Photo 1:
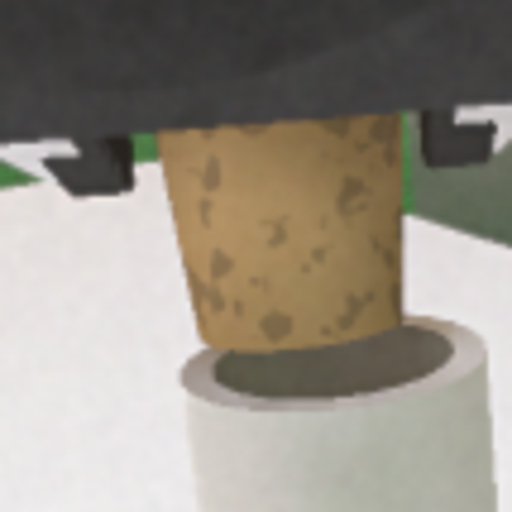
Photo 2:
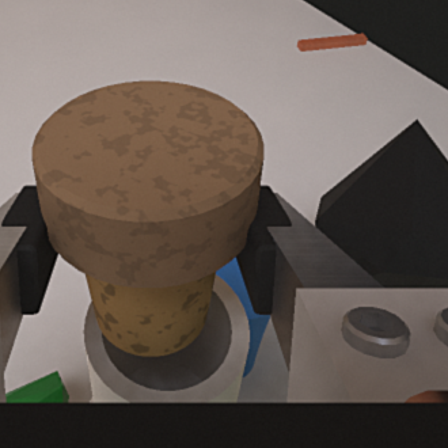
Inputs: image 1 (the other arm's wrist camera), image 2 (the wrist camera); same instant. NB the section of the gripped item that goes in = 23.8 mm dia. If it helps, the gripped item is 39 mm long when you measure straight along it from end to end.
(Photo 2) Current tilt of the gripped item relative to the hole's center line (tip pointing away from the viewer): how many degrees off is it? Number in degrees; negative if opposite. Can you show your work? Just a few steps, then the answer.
Tip at [151, 305]
30 mm back along its center line: [148, 182]
If it were straight, that would be at [151, 194]
The difference has a component of 12.3 px away from the viewer
At about 4.76 px/mm, that's 12.3 / 4.76 = 2.6 mm
Its back end leans asin(2.6 / 30) = 5° that way, so its tip points toward the viewer
So: -5
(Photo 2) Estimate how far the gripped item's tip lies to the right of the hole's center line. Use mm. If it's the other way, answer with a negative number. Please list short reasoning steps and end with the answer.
Tip at [151, 305], hole at [166, 325]
Gap along the axis ≈ 3.0 mm
Pushed straight in, it lands at [151, 314]
Its miss has a component of 15.3 px to the left
Scale that way ≈ 5.34 px/mm
Offset = 15.3 / 5.34 = 2.9 mm
So: -2.9
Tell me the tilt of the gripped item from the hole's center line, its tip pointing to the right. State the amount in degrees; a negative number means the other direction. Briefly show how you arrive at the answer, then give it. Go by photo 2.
Tip at [151, 305]
30 mm back along its center line: [148, 182]
If it were straight, that would be at [151, 194]
The difference has a component of 2.9 px to the left
At about 6.6 px/mm, that's 2.9 / 6.6 = 0.4 mm
Its back end leans asin(0.4 / 30) = 1° that way, so its tip points to the right
So: 1
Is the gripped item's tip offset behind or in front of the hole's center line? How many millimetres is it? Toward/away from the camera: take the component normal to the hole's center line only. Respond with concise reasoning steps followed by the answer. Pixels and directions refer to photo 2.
Photo 2: tip at [151, 305], hole at [166, 325]
Photo 1: tip at [302, 325], hole at [333, 358]
Let g be the gap along the axis, d the offset away from photo 2's camera, and s the offset to the right in photo 2
s ≈ -2.9 mm
In photo 2 it looks 3.4 mm out along the axis: 0.5 g + 0.86 d + 0.02 s = 3.4
In photo 1 it looks 3.6 mm out along the axis: 0.95 g + 0.31 d - 0.02 s = 3.6
Solving: g = 3.0 mm, d = 2.3 mm
So: behind, 2.3 mm
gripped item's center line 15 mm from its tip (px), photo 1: [284, 176]
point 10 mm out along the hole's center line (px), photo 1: [323, 261]
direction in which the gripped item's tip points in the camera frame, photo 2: [0.02, 0.81, 0.58]
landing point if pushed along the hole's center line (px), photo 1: [305, 353]
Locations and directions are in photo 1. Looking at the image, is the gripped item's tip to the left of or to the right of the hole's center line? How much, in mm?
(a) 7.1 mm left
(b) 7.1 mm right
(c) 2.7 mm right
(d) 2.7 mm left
d
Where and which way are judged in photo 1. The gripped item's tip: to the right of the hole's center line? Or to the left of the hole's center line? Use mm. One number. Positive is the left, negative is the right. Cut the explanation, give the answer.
2.7
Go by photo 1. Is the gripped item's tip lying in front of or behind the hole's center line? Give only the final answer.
behind
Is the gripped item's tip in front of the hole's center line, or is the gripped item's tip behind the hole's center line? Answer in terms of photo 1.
behind
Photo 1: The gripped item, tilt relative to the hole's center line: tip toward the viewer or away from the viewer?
toward
